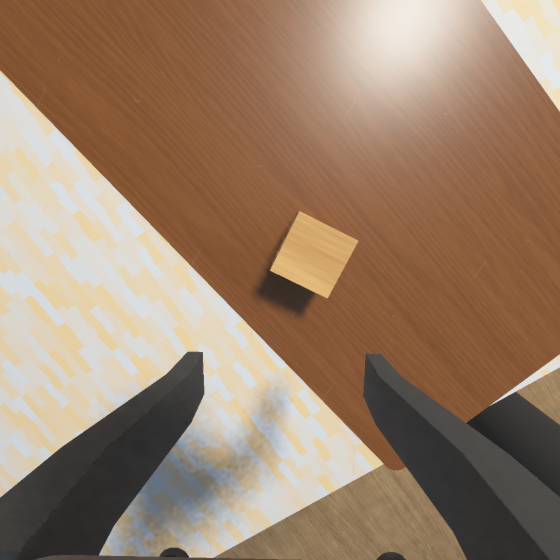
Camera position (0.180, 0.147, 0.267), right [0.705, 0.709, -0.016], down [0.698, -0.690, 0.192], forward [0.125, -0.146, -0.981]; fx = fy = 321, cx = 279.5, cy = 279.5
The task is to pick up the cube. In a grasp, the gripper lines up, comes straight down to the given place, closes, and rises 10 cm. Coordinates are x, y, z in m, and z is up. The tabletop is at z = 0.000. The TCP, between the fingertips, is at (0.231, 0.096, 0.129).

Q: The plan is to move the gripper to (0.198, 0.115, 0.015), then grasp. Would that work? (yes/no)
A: no

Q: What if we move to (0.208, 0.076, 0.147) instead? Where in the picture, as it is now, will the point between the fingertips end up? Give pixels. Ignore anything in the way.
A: (210, 390)

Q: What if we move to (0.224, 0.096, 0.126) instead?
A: (272, 361)

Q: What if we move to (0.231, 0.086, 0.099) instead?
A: (271, 360)
